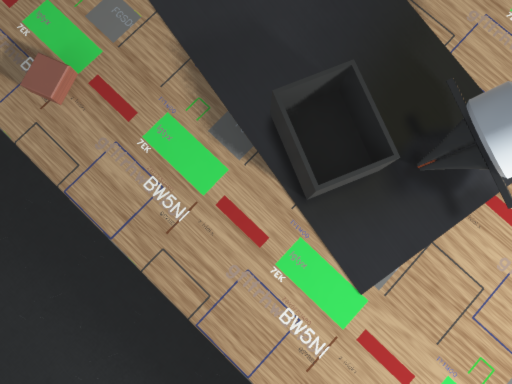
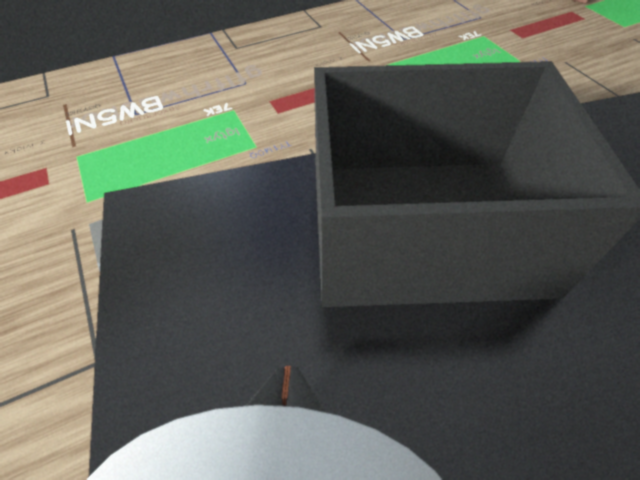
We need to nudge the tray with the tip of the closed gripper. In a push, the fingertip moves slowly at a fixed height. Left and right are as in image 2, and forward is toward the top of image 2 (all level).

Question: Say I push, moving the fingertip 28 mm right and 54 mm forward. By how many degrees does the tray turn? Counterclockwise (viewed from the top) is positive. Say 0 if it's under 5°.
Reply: -15

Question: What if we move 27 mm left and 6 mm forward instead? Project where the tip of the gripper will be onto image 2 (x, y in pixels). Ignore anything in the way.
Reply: (208, 367)
